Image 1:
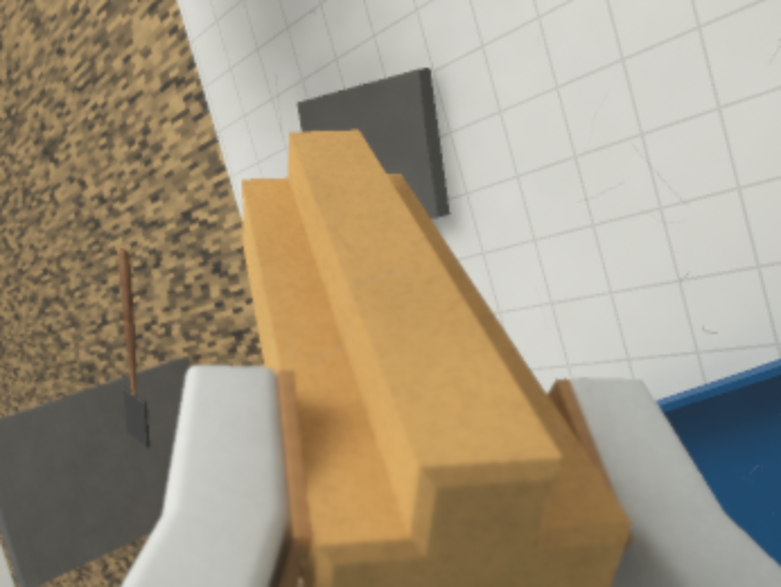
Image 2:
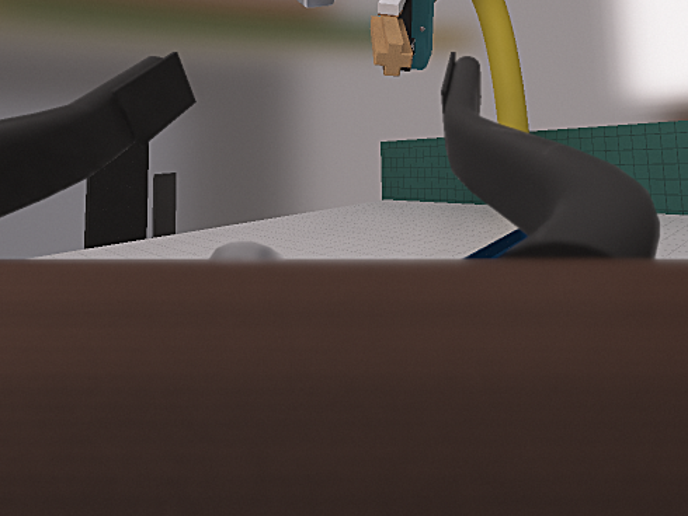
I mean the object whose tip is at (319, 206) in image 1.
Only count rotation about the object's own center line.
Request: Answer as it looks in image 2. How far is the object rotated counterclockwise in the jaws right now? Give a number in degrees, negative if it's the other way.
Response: -6
